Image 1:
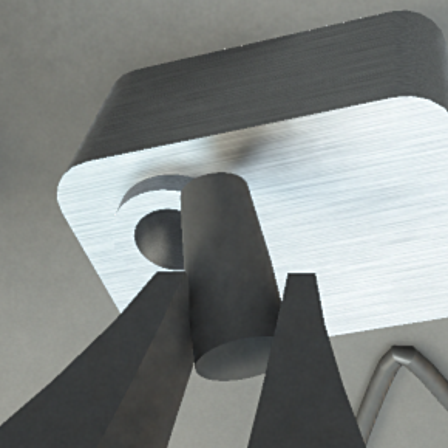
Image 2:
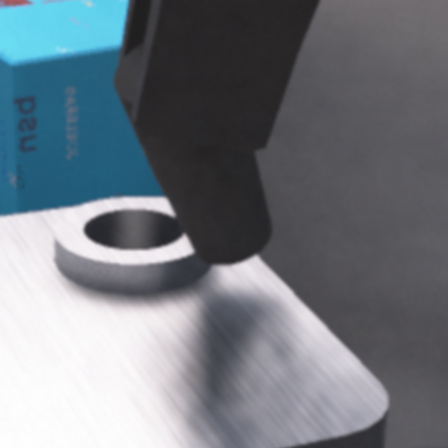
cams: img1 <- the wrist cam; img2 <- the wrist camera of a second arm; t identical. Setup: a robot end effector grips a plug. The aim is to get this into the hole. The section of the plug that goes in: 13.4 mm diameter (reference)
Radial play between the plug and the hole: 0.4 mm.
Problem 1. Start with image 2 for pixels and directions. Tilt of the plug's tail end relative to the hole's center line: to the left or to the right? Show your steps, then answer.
Tip at [232, 236]
10 mm back along its center line: [212, 182]
If it were straight, that would be at [234, 168]
The difference has a component of 22.1 px to the left
At about 7.59 px/mm, that's 22.1 / 7.59 = 2.9 mm
Its tail end leans asin(2.9 / 10) = 17° that way, so its tip points to the right
Answer: Left
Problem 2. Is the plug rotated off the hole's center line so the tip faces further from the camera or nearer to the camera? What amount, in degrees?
Further, 19 deg
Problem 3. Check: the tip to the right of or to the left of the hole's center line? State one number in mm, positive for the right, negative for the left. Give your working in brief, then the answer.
Tip at [232, 236], hole at [134, 229]
Gap along the axis ≈ 2.5 mm
Pushed straight in, it lands at [232, 252]
Its miss has a component of 97.9 px to the right
Scale that way ≈ 7.29 px/mm
Offset = 97.9 / 7.29 = 13.4 mm
Answer: 13.4
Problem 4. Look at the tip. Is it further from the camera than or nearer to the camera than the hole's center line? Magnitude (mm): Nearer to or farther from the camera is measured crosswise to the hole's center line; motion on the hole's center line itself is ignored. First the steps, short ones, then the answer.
Image 2: tip at [232, 236], hole at [134, 229]
Image 1: tip at [214, 193], hole at [174, 240]
Let g be the gap along the axis, d the offset away from image 2's camera, and s the offset to the right in image 2
s ≈ 13.4 mm
In image 2 it looks -0.9 mm out along the axis: 0.91 g + 0.42 d - 0.01 s = -0.9
In image 1 it looks 3.8 mm across the axis (right is positive): -0.97 d - 0.24 s = 3.8
Solving: g = 2.5 mm, d = -7.2 mm
Answer: Nearer, 7.2 mm
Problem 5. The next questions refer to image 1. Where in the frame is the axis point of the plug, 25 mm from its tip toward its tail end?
[239, 330]
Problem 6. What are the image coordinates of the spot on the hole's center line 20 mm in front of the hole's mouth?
[147, 323]
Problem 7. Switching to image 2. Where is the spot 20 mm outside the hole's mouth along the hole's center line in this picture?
[134, 93]
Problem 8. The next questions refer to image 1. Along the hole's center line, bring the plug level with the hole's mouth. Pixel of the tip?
[217, 184]
